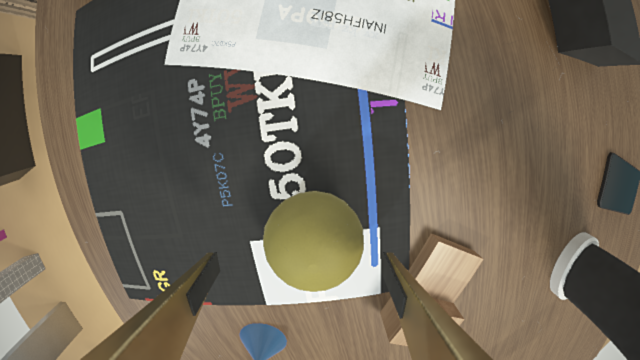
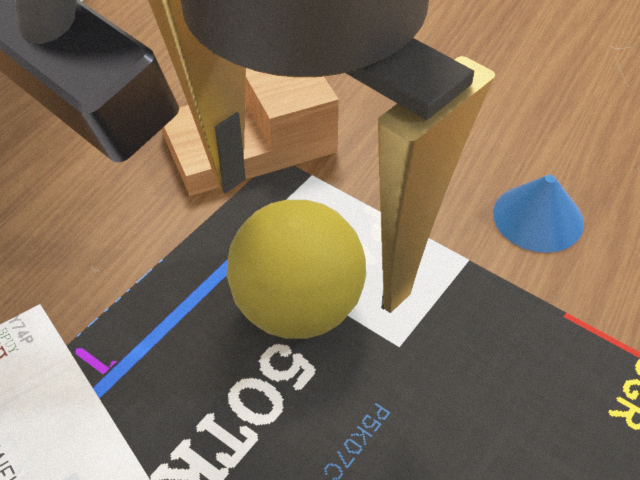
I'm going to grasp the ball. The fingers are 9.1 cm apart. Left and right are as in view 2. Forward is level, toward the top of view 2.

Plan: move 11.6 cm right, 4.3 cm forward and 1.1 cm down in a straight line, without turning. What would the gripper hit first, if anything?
Nothing
